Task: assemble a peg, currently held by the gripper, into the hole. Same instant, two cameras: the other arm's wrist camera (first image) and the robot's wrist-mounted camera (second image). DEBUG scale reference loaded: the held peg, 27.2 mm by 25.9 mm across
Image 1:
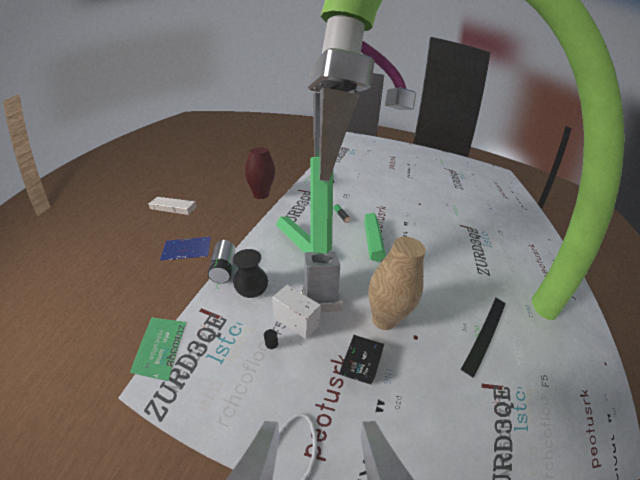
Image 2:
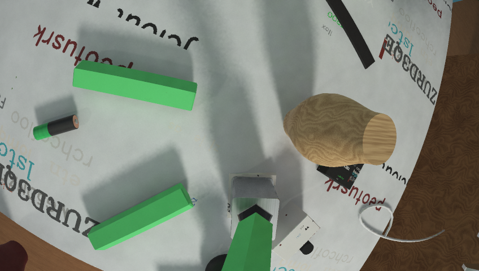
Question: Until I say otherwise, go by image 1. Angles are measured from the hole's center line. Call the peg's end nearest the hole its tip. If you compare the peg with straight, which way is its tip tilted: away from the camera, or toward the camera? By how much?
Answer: Toward the camera, 8.8 degrees
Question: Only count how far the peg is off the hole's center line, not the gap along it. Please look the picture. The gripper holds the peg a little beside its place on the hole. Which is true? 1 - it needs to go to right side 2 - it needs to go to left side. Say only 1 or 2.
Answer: 1
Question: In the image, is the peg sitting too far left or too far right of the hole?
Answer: Left
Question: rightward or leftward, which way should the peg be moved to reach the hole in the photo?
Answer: rightward
